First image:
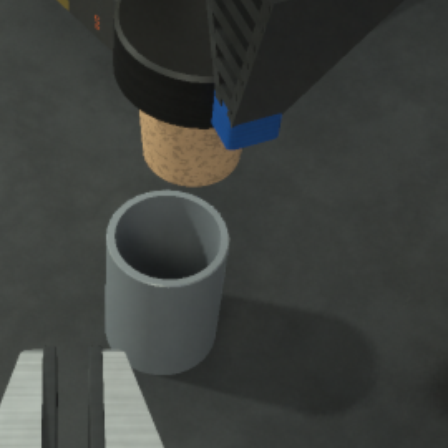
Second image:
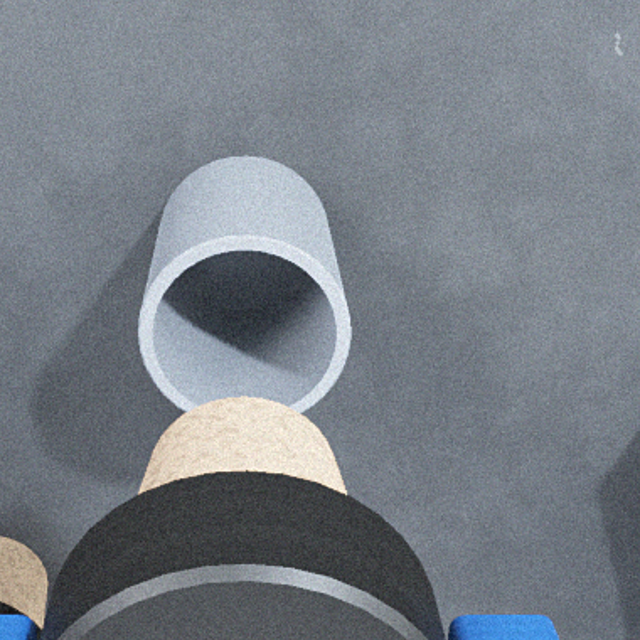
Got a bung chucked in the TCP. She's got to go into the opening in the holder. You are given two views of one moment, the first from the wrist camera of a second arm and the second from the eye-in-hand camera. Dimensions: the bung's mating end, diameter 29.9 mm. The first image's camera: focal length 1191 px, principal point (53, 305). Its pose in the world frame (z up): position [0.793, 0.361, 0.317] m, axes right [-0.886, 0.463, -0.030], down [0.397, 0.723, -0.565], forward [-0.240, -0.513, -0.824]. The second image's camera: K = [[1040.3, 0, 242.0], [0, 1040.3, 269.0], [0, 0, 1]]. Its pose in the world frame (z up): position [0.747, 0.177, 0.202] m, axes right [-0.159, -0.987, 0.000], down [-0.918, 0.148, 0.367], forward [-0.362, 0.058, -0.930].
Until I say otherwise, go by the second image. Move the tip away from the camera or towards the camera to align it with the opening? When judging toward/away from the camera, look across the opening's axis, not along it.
towards

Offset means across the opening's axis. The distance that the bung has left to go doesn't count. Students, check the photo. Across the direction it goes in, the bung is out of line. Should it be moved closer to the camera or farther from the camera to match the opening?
Closer
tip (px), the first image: (191, 149)
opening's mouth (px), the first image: (167, 236)
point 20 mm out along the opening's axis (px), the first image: (171, 191)
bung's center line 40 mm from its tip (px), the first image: (203, 33)
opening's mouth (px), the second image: (244, 336)
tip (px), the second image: (242, 480)
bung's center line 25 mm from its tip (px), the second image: (242, 605)
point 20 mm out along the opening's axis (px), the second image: (244, 394)
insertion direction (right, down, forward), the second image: [0.00, -0.37, 0.93]
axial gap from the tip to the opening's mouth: 35.4 mm
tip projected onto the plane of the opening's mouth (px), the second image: (242, 361)
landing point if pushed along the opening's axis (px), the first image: (183, 233)

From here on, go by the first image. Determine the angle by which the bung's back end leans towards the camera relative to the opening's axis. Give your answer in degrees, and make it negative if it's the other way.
0
